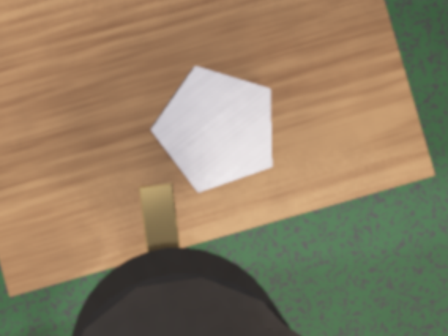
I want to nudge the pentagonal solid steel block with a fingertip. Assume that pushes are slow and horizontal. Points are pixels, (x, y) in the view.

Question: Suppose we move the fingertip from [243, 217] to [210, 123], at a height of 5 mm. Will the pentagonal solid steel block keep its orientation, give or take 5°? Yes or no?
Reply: Yes
